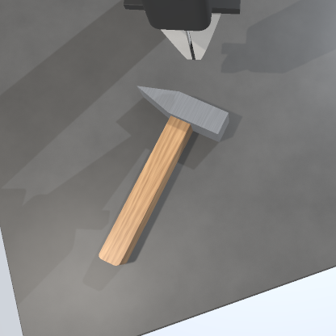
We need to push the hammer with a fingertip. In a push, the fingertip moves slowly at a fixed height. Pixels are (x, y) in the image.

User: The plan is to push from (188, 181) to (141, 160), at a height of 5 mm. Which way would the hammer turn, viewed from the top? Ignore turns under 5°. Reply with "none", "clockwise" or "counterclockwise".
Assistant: clockwise
